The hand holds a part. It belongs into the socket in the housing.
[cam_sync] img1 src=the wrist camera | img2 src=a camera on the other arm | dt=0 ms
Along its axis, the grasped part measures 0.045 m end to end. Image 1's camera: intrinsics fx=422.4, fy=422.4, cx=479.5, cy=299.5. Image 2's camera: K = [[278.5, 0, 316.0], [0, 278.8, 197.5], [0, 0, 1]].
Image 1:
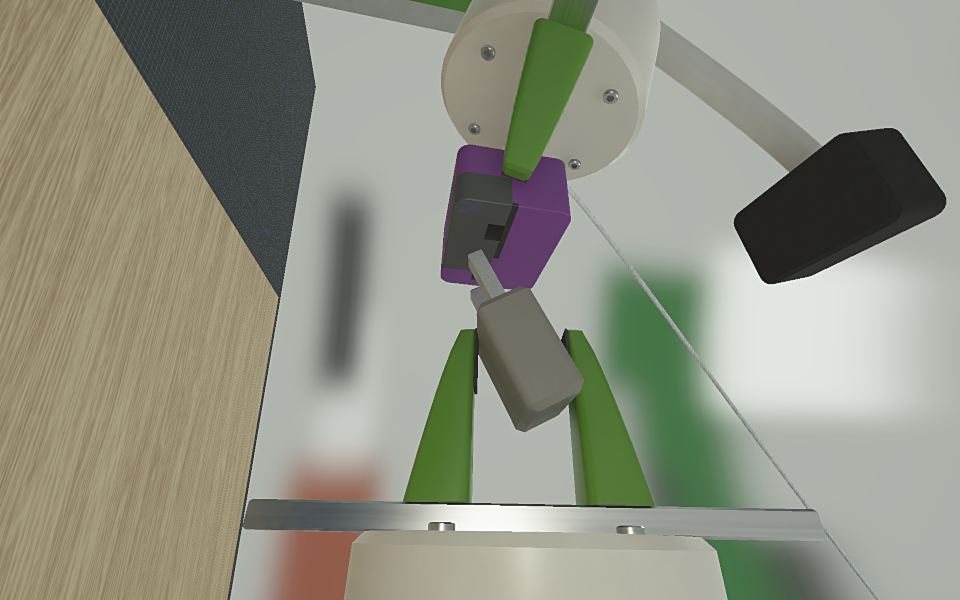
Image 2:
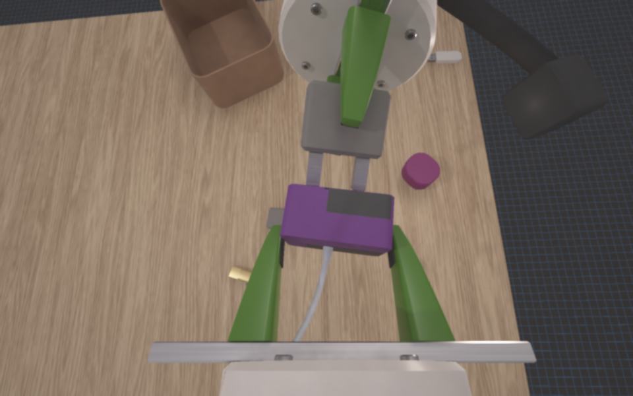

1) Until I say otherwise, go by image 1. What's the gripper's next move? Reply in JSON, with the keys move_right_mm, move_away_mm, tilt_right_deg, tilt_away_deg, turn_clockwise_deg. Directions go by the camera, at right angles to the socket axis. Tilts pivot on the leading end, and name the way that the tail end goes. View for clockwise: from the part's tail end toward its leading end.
{"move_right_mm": 3.5, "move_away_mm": 0.6, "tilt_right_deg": -27, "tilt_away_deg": -4, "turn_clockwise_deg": 12}

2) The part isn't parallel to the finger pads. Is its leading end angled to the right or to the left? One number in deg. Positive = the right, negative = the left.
-27

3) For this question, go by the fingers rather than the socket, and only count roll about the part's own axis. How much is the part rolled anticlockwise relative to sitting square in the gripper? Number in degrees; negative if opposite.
-1
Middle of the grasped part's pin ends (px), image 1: [474, 275]
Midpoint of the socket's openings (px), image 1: [486, 255]
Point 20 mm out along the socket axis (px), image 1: [486, 312]
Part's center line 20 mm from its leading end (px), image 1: [505, 332]
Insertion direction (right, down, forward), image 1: [0.02, -0.87, 0.49]
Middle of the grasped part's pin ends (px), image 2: [335, 188]
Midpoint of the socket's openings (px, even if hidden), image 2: [333, 201]
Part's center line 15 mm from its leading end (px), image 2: [339, 156]
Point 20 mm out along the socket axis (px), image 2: [338, 161]
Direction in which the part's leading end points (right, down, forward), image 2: [-0.12, 0.98, 0.18]
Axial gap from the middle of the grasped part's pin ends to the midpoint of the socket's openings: 7.9 mm
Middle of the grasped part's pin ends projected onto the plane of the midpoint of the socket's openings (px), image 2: [333, 204]
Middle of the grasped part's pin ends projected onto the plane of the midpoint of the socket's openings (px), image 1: [475, 254]
